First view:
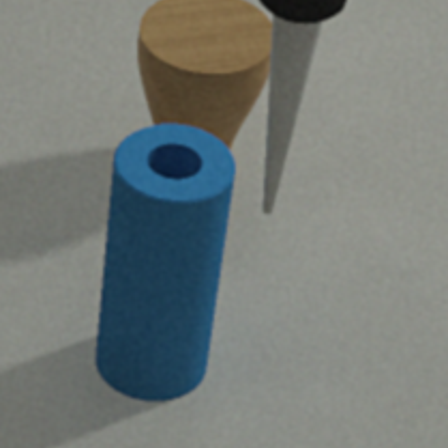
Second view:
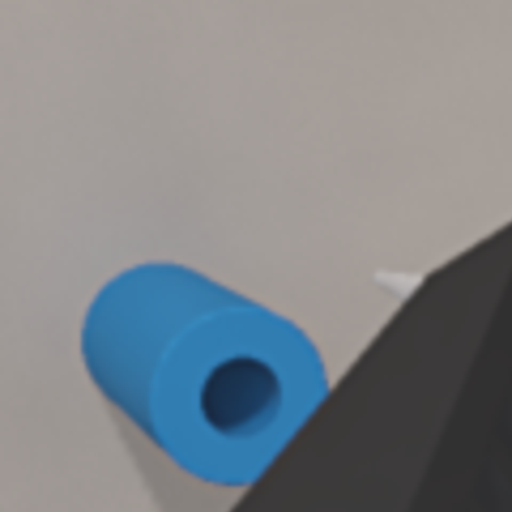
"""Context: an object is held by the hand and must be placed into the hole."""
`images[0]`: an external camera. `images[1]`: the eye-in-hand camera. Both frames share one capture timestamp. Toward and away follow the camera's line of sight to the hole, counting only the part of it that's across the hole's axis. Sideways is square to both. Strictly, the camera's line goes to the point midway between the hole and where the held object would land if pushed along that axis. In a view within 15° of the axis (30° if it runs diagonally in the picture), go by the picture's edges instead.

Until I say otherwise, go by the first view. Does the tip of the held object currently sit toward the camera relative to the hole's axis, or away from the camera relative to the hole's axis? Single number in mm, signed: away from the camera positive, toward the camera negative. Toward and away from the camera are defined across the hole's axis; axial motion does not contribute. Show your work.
The first view: tip at [267, 211], hole at [174, 161]
The second view: tip at [380, 278], hole at [241, 397]
Let g be the gap along the axis, d the offset away from the first view's camera, and s the offset to the right in the first view
s ≈ 15.7 mm
In the first view it looks -6.1 mm out along the axis: 0.77 g + 0.64 d - 0.02 s = -6.1
In the second view it looks 4.7 mm out along the axis: 0.29 g - 0.86 d - 0.41 s = 4.7
Solving: g = 2.5 mm, d = -12.1 mm
Final answer: -12.1
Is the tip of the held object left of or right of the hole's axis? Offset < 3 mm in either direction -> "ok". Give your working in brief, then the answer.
Tip at [267, 211], hole at [174, 161]
Gap along the axis ≈ 2.5 mm
Pushed straight in, it lands at [265, 223]
Its miss has a component of 98.5 px right
Scale that way ≈ 6.27 px/mm
Offset = 98.5 / 6.27 = 15.7 mm
Final answer: right
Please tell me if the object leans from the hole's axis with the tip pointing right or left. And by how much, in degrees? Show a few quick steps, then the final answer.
Tip at [267, 211]
30 mm back along its center line: [291, 57]
If it were straight, that would be at [292, 56]
The difference has a component of 0.6 px left
At about 6.84 px/mm, that's 0.6 / 6.84 = 0.1 mm
Its tail end leans asin(0.1 / 30) = 0° that way
Final answer: 0°
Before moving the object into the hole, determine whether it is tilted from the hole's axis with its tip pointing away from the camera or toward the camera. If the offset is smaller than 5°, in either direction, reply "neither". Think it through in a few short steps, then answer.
If it were straight, the object would be seen about 50° from end-on
It's seen about 49° from end-on
Its tail end leans 50 - 49 = 1° toward the camera, so its tip points away from the camera
Final answer: neither
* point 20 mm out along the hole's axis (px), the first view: [186, 62]
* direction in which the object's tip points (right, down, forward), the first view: [-0.02, 0.69, 0.72]
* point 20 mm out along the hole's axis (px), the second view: [288, 430]
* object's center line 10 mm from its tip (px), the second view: [409, 289]
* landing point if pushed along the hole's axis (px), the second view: [374, 275]
